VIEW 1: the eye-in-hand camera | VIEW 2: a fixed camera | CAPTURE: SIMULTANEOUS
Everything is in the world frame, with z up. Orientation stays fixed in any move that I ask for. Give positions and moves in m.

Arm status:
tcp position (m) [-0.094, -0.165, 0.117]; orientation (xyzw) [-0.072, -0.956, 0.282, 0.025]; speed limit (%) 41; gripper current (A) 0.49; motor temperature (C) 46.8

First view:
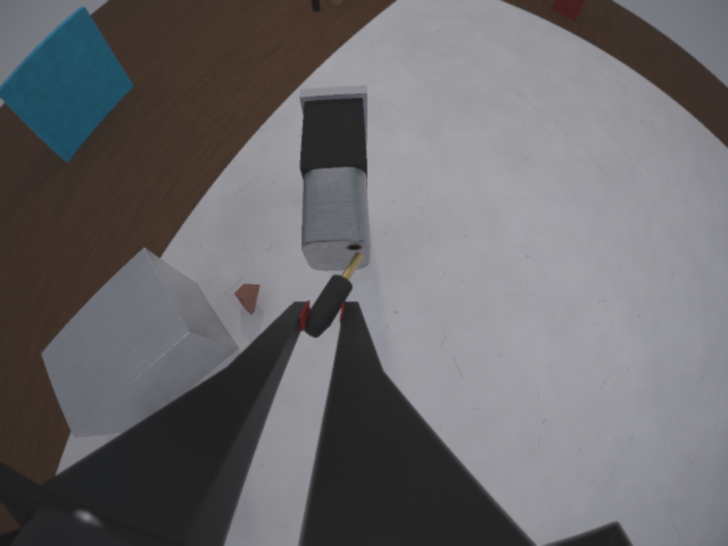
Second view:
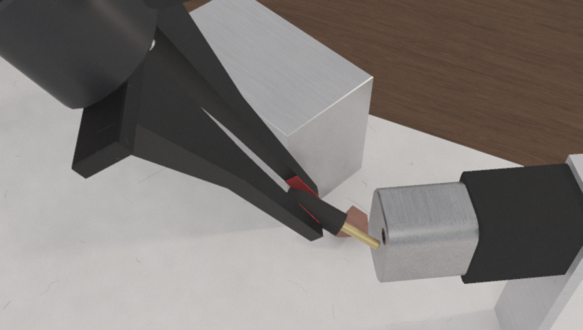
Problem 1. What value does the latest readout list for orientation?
[-0.072, -0.956, 0.282, 0.025]
